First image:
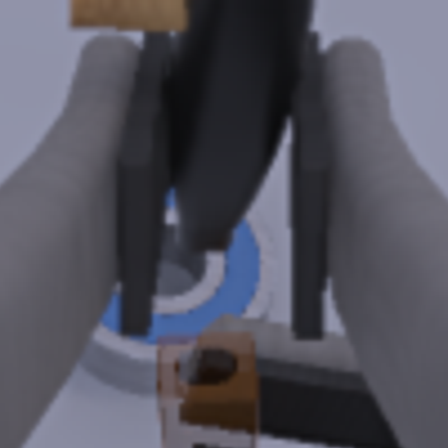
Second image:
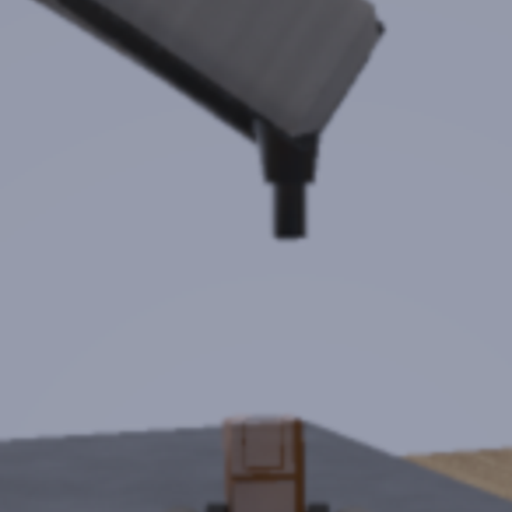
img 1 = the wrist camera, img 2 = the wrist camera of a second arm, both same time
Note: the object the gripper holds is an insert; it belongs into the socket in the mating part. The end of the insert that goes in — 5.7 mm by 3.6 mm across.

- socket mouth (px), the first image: (206, 365)
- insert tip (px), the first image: (203, 238)
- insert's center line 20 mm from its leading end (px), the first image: (225, 119)
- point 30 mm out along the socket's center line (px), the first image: (202, 212)
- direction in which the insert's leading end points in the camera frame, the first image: [-0.12, 0.54, 0.83]
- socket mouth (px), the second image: (262, 417)
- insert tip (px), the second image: (290, 238)
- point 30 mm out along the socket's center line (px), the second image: (253, 138)
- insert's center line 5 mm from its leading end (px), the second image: (289, 191)
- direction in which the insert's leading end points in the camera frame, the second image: [0.02, 0.96, 0.27]
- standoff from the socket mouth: 19.4 mm
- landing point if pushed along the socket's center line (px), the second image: (294, 416)
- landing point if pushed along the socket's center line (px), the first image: (206, 333)
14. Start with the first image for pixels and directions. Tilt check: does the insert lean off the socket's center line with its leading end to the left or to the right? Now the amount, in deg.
6.2 deg left
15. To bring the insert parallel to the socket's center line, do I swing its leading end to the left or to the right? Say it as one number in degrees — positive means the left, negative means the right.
-6.2
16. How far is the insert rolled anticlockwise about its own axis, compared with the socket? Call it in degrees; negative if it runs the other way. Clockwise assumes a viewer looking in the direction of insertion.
-0.3
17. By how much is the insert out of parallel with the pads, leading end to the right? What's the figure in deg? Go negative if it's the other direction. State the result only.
-6.2
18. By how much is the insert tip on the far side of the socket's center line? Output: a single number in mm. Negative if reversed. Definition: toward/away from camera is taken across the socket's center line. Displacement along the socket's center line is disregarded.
3.7
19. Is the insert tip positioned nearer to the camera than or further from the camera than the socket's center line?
further
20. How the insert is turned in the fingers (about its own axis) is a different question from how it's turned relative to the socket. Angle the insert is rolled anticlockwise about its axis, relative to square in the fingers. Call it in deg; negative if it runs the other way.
4.3
